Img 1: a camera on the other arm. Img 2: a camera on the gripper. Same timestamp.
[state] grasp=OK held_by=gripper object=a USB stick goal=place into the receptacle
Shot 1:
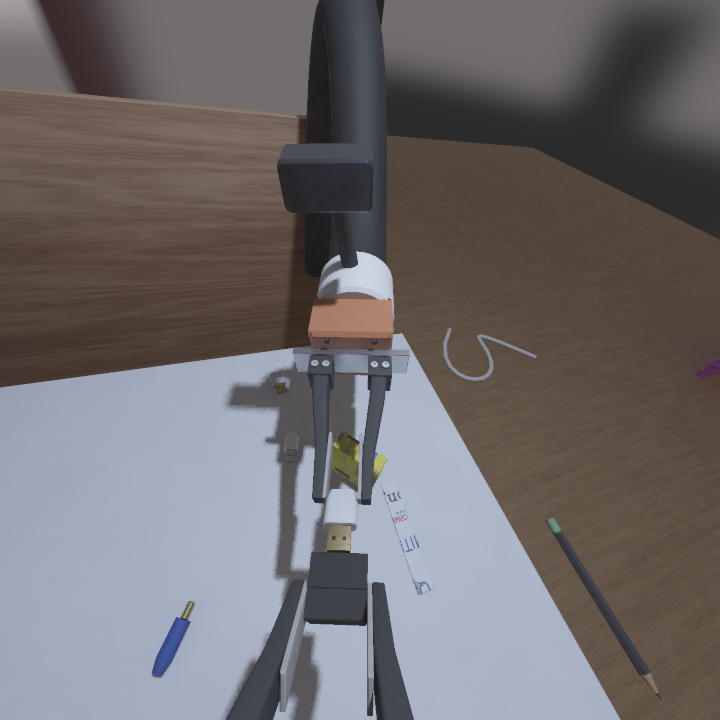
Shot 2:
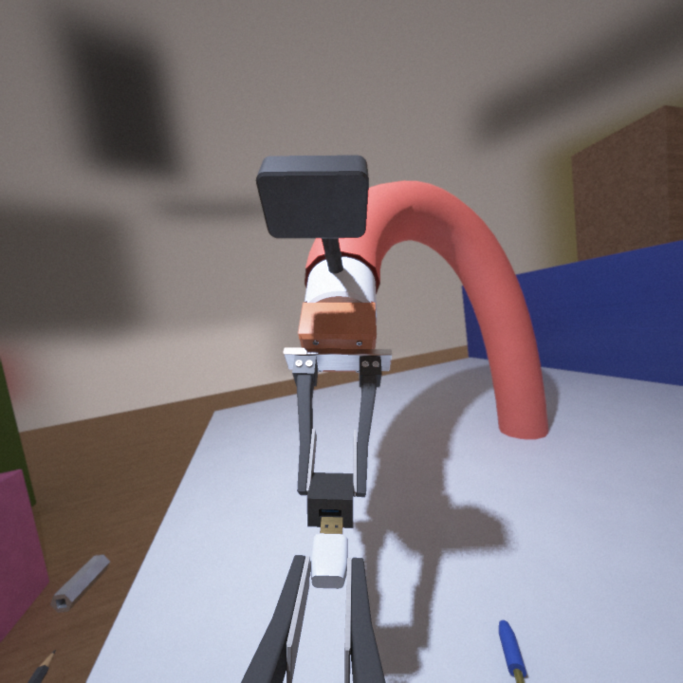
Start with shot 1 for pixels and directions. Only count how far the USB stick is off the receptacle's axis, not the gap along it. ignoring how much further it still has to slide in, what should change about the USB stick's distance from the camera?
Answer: make it closer
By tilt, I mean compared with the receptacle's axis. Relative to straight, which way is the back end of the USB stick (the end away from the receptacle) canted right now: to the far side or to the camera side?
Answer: Far side
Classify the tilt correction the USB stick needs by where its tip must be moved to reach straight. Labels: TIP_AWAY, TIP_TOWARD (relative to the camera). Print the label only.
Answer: TIP_AWAY
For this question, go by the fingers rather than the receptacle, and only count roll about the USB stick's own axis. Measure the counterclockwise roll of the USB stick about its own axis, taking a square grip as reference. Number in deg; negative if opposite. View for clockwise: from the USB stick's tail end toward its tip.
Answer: 0
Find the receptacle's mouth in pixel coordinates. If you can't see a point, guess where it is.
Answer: (340, 557)
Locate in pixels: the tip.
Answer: (338, 552)
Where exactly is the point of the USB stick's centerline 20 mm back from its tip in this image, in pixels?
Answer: (341, 512)
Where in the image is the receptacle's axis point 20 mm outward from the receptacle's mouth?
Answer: (343, 513)
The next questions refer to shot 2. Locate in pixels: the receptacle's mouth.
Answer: (330, 513)
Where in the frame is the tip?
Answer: (332, 519)
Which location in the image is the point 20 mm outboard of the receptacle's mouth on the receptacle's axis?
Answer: (326, 544)
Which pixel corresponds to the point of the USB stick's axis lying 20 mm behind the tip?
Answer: (329, 557)
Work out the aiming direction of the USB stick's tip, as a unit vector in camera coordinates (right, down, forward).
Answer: [0.03, -0.31, 0.95]
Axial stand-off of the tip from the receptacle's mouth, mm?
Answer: 2.3 mm
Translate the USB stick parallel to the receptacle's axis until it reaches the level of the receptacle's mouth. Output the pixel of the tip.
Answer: (332, 516)
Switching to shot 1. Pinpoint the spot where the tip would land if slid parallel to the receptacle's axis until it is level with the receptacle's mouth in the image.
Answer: (337, 558)
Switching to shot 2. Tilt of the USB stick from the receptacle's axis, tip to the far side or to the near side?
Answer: near side
